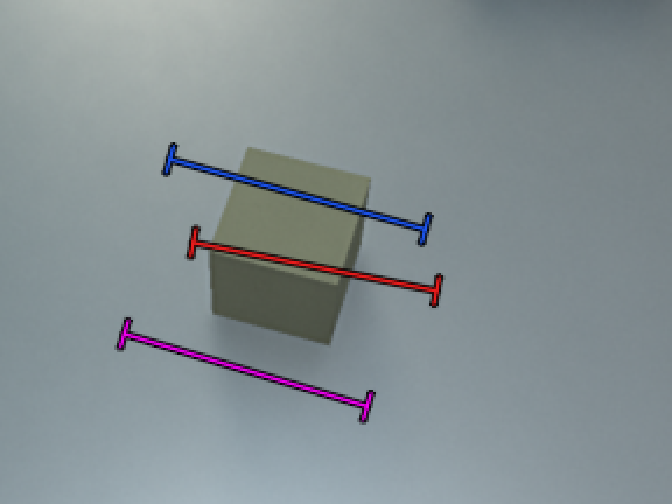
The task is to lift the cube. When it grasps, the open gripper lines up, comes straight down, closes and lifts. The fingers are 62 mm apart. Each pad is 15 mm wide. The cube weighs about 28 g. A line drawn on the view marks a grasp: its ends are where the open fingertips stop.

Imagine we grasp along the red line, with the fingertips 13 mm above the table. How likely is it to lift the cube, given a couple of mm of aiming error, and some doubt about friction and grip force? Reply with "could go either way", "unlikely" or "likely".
likely
